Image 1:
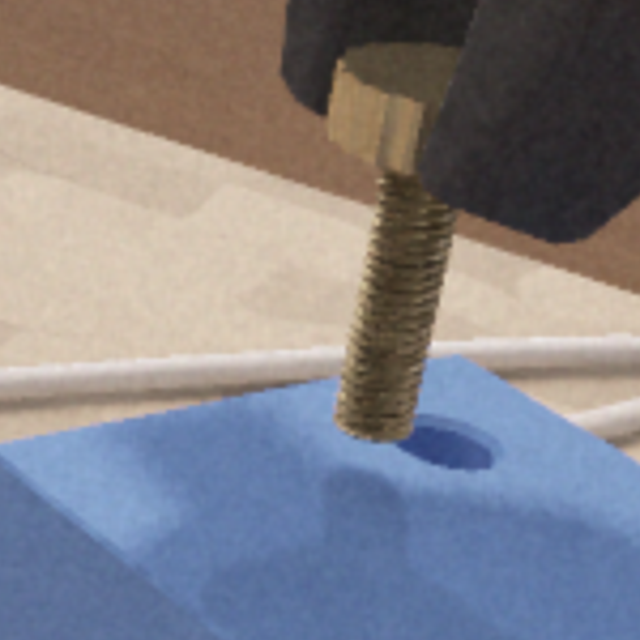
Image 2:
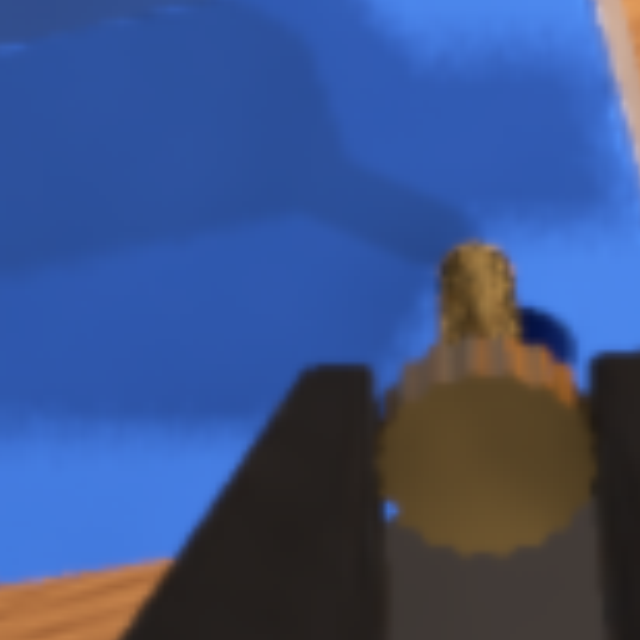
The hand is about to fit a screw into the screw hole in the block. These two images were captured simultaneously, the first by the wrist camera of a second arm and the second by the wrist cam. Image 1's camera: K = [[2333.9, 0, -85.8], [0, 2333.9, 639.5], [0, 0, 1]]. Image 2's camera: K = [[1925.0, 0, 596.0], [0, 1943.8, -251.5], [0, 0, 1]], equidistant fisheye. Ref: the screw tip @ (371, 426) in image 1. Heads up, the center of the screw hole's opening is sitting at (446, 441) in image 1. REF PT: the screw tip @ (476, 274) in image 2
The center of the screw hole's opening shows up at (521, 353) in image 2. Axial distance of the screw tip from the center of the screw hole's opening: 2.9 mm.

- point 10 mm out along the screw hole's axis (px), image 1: (486, 298)
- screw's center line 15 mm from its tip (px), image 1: (419, 193)
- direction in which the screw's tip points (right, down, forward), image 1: [-0.08, 0.85, 0.52]
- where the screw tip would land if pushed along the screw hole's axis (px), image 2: (476, 251)
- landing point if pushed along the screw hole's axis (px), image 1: (360, 469)

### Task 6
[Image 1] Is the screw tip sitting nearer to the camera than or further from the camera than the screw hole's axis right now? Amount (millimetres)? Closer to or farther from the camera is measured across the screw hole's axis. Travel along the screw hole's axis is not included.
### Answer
nearer, 7 mm

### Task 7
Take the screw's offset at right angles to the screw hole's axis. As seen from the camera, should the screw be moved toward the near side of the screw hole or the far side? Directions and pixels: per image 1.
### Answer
far

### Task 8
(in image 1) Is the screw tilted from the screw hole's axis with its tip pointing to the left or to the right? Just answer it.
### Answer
right

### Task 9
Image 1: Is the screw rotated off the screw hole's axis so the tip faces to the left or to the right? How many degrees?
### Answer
right, 3°

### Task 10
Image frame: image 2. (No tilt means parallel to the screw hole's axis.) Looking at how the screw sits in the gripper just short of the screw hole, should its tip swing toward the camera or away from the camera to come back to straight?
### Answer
Its tip should swing 2° toward the camera.
